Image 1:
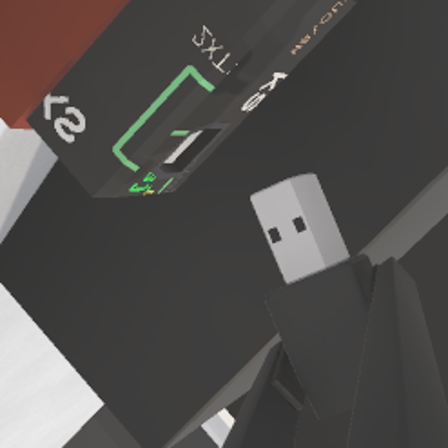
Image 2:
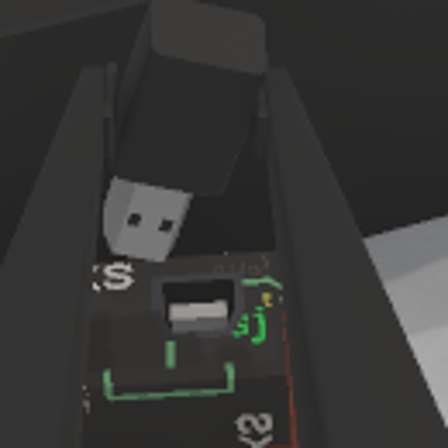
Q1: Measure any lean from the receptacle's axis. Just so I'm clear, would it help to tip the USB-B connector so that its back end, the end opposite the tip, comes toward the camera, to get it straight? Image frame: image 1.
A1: Yes

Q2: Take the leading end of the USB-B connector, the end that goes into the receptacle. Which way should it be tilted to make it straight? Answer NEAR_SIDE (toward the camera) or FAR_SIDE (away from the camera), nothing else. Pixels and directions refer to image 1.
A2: FAR_SIDE

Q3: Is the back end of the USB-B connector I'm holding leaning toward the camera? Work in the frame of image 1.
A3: No.

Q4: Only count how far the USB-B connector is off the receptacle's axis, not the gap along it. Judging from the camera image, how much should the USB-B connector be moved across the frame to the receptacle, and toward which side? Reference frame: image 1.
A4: 5.8 mm toward the left

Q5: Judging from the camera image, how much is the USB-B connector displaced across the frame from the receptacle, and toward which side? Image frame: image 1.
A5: 5.8 mm toward the right

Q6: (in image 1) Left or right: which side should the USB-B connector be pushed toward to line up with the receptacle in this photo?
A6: left

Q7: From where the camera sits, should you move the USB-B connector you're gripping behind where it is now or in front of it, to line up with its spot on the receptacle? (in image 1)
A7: Behind

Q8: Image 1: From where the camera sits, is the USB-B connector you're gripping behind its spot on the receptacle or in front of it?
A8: In front

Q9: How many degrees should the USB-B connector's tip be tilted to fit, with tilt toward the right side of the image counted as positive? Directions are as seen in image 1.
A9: -18°

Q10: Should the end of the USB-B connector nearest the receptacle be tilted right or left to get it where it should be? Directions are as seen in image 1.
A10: left

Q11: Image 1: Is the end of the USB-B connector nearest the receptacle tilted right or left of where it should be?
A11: right
